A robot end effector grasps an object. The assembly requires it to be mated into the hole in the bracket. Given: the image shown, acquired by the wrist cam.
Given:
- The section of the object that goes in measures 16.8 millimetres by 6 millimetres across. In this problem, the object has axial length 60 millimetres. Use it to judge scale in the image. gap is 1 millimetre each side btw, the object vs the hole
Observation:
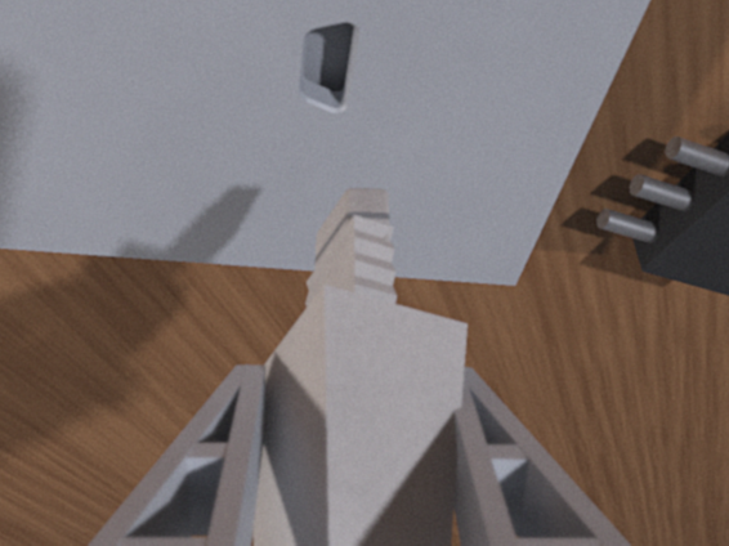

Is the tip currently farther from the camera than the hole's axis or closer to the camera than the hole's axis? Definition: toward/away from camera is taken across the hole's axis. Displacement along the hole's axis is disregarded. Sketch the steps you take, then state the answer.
Tip at (348, 216), hole at (327, 68)
Gap along the axis ≈ 29.5 mm
Pushed straight in, it lands at (347, 94)
Its miss has a component of 25.3 px farther from the camera
Scale that way ≈ 4.44 px/mm
Offset = 25.3 / 4.44 = 5.7 mm
So: farther
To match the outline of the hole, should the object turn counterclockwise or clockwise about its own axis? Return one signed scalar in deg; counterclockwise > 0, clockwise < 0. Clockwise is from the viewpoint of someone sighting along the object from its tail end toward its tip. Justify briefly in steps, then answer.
Across its tip, its midline runs from (331, 211) to (364, 221)
Matched to the hole, that would run from (330, 215) to (366, 217)
So it's rolled about 18° clockwise
So: 18
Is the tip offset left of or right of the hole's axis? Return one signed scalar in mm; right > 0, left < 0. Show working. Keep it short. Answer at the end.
Tip at (348, 216), hole at (327, 68)
Gap along the axis ≈ 29.5 mm
Pushed straight in, it lands at (347, 94)
Its miss has a component of 20.7 px right
Scale that way ≈ 5.62 px/mm
Offset = 20.7 / 5.62 = 3.7 mm
So: 3.7
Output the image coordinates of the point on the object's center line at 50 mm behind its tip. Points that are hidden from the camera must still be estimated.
(348, 535)
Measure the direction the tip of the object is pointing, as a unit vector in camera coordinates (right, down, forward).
[-0.01, -0.77, 0.64]
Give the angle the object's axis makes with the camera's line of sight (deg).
49 degrees
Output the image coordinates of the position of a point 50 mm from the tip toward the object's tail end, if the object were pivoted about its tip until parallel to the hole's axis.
(348, 535)
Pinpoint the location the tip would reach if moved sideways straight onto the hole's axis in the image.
(324, 191)
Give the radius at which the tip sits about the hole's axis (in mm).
6.8 mm
